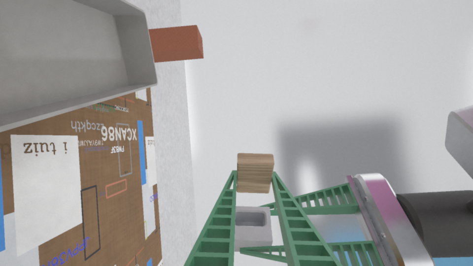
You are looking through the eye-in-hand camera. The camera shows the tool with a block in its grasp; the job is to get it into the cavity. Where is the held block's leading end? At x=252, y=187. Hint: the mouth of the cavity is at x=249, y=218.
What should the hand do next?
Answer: It's lined up and straight, so guide it straight in.
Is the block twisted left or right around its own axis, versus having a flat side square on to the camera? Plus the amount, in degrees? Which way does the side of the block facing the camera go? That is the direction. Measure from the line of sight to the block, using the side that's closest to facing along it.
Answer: 6° right
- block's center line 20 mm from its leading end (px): x=254, y=170
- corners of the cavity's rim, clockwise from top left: x=234, y=210, x=264, y=211, x=265, y=225, x=234, y=224
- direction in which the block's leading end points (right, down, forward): [-0.01, 0.76, 0.65]
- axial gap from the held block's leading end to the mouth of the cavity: 47.6 mm
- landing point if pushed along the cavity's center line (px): x=249, y=218
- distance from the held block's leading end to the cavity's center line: 0.0 mm
